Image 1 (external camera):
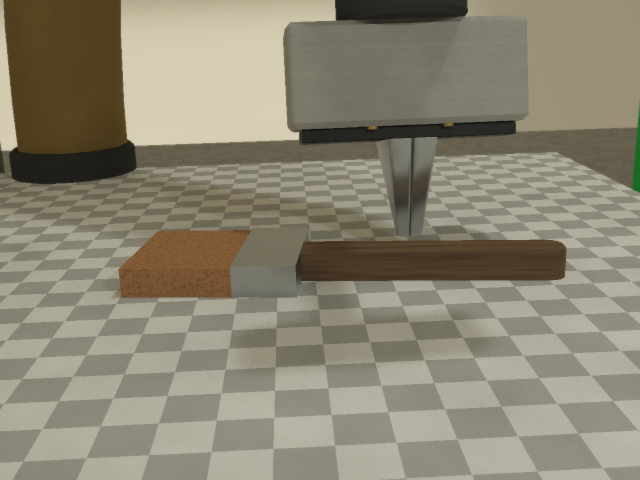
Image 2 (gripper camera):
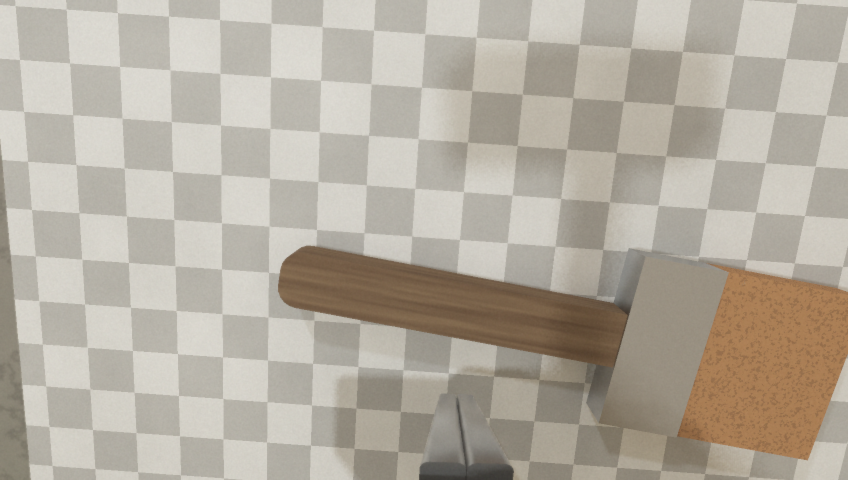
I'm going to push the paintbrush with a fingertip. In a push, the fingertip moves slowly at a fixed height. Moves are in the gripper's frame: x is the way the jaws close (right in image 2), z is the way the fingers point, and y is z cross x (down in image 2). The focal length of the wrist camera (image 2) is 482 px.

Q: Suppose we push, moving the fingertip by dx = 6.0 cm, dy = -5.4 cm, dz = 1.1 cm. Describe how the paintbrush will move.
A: It slides, and turns clockwise by about 35° (seen from above).

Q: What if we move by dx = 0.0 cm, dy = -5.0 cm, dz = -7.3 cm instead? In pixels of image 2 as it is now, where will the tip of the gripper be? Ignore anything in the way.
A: (488, 452)
